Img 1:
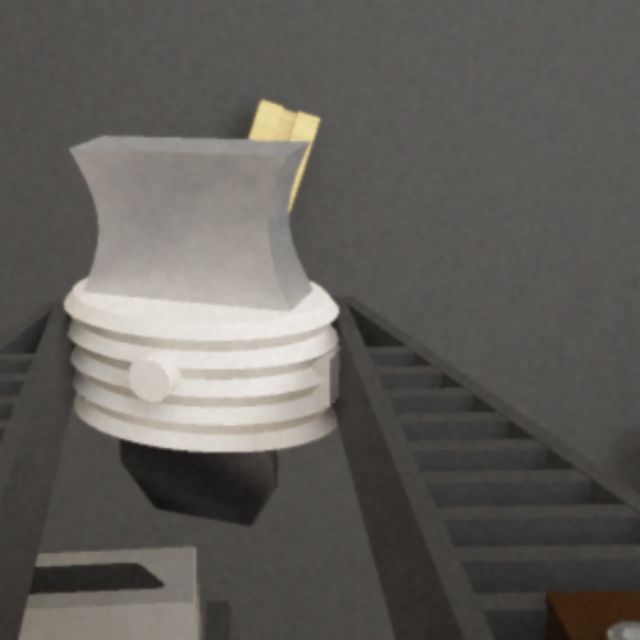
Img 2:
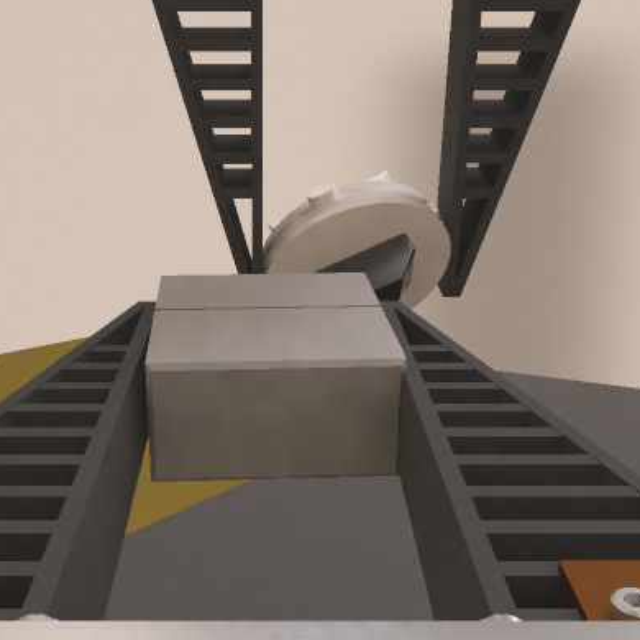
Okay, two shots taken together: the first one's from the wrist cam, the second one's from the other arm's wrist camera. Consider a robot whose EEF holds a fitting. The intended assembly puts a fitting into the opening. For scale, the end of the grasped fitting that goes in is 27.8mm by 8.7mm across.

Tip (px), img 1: (208, 509)
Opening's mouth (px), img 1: (80, 578)
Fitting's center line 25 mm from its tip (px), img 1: (200, 371)
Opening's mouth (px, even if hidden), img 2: (263, 322)
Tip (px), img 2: (367, 306)
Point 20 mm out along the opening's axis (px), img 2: (259, 290)
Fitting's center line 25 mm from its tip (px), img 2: (352, 263)
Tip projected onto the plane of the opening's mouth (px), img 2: (375, 324)
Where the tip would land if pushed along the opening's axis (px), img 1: (211, 569)
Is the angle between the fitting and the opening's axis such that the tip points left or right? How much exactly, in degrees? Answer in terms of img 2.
Left, 1°
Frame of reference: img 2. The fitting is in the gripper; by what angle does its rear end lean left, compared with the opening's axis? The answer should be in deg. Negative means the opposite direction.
-1
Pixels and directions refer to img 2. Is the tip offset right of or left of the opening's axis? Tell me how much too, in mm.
Right, 21.1 mm
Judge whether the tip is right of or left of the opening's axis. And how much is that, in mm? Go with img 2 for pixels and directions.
Right, 21.1 mm
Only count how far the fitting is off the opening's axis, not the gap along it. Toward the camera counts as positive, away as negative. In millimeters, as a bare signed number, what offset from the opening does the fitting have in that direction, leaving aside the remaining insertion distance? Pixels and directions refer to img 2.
-7.2
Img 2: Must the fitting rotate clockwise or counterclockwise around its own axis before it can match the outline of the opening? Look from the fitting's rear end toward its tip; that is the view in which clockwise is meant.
Counterclockwise
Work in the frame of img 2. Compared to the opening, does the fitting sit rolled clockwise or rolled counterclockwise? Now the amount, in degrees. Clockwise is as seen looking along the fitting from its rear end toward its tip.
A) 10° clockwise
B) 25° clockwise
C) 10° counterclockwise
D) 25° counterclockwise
B
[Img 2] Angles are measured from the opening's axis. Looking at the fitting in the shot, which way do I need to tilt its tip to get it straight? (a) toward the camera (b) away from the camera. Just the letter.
a
